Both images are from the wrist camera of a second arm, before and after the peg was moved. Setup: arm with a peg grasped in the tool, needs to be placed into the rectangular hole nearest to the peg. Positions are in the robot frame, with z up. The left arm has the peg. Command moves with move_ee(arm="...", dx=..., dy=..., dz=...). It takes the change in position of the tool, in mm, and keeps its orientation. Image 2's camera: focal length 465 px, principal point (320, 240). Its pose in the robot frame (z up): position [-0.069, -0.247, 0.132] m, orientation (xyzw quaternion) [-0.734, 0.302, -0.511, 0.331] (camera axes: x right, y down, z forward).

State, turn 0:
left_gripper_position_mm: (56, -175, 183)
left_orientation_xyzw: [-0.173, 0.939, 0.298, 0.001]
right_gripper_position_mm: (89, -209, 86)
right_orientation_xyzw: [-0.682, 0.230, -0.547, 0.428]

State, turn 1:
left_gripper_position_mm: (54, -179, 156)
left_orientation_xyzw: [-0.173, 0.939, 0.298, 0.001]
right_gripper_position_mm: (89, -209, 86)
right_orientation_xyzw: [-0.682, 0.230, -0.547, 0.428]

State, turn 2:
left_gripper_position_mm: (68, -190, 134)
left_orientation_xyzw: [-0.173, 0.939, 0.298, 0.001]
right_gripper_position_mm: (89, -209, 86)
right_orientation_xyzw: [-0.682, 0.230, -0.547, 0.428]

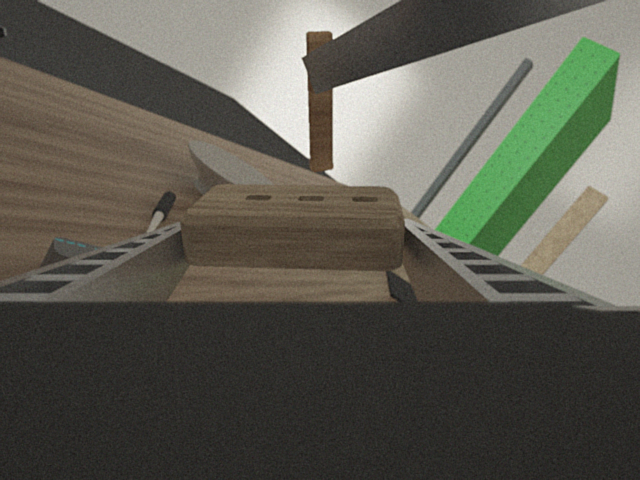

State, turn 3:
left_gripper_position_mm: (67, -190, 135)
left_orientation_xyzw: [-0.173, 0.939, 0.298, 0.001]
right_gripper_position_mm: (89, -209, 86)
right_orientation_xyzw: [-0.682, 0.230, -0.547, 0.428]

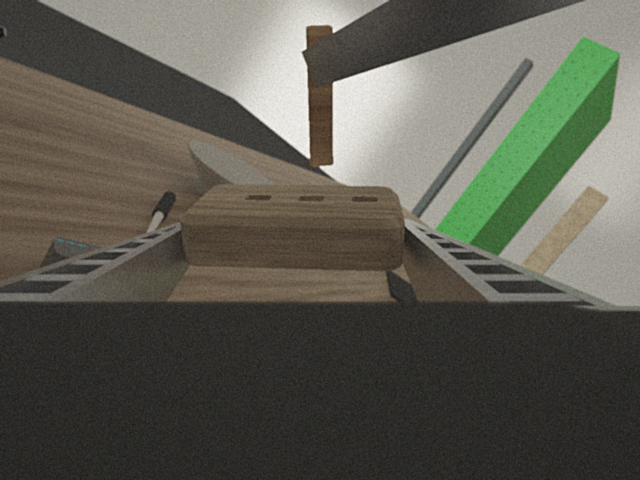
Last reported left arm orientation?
[-0.173, 0.939, 0.298, 0.001]
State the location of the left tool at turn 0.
(56, -175, 183)
